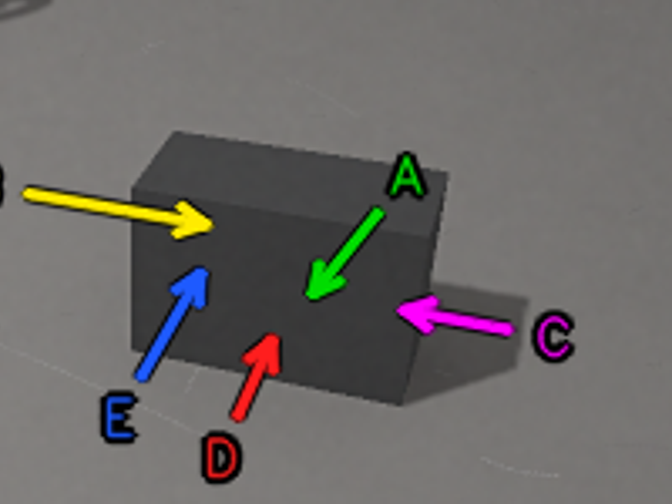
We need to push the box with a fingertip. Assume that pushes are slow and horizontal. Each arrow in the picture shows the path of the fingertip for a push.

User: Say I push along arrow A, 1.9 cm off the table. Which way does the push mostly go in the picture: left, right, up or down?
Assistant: down

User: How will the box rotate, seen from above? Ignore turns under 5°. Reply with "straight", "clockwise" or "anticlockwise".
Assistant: clockwise
